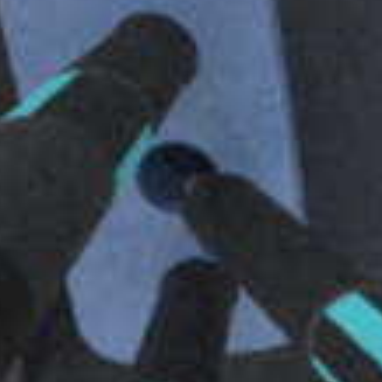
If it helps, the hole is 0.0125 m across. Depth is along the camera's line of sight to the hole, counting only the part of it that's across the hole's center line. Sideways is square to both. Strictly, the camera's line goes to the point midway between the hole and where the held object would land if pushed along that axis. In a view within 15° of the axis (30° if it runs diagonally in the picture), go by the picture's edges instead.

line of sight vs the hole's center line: 19 deg
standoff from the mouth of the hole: 1 mm
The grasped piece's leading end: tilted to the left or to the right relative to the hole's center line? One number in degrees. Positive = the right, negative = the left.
-19
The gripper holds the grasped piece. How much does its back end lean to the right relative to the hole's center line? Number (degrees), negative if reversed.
+19
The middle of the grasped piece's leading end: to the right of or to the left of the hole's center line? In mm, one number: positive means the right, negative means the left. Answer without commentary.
+2
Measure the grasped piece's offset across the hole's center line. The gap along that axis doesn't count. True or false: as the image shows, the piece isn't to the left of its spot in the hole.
True
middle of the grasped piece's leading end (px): (191, 179)
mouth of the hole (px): (178, 179)
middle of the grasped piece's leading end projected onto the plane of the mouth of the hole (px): (191, 178)
